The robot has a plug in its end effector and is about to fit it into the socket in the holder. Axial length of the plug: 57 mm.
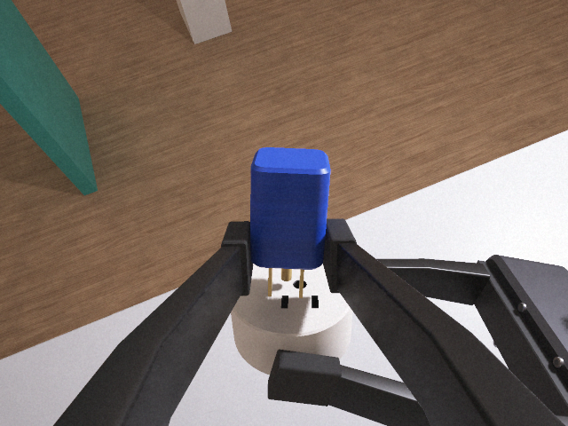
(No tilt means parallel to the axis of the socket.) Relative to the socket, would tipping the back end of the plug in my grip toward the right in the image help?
No

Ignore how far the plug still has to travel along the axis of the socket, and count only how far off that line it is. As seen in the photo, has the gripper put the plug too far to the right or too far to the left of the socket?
It has put it too far to the left.

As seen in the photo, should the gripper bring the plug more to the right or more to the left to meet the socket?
It should bring it more to the right.

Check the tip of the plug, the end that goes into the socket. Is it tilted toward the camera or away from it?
Toward the camera

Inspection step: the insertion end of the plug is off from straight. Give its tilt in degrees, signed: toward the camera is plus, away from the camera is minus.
8°
